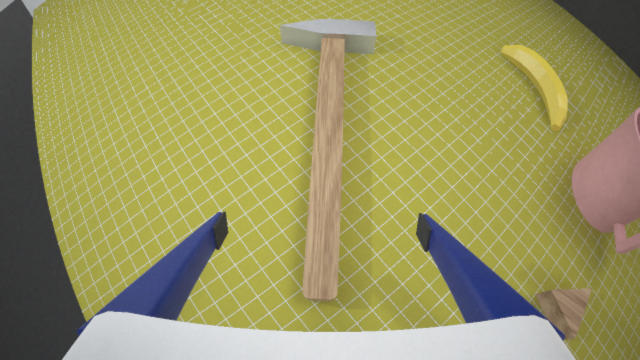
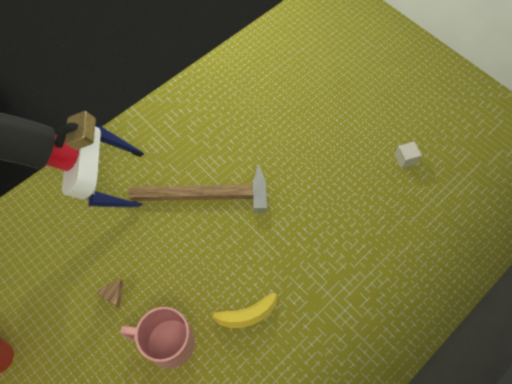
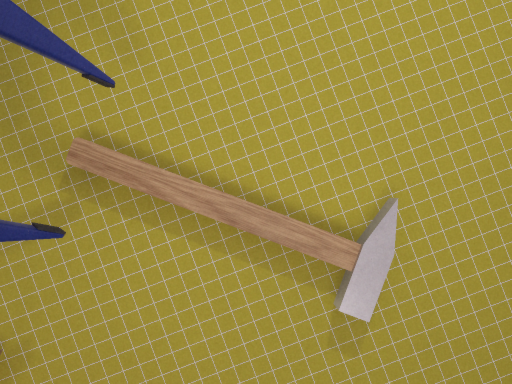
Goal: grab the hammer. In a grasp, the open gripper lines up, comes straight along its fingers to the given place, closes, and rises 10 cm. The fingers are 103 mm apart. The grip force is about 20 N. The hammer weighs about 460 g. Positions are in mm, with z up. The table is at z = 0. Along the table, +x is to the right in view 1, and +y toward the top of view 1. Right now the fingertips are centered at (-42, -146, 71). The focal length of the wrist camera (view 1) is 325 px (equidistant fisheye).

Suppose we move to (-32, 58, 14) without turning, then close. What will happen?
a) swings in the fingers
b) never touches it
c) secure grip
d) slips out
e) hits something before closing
c

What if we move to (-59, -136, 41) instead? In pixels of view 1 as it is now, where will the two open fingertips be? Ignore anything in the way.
(215, 222) and (376, 225)

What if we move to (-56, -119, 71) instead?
(208, 178) and (387, 180)

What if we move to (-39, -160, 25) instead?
(247, 265) and (403, 266)

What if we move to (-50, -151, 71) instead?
(212, 231) and (403, 234)

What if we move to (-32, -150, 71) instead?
(244, 230) and (435, 231)

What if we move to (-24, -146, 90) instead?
(253, 210) and (460, 210)

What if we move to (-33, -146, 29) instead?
(257, 242) and (412, 243)

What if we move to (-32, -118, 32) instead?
(261, 202) and (411, 203)
